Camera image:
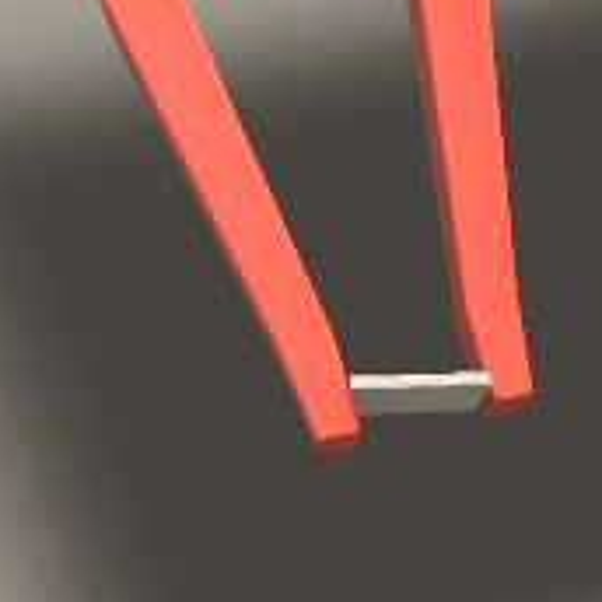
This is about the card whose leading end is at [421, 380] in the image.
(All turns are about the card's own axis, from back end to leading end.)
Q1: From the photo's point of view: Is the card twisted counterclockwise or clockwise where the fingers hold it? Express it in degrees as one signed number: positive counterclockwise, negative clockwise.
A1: -10
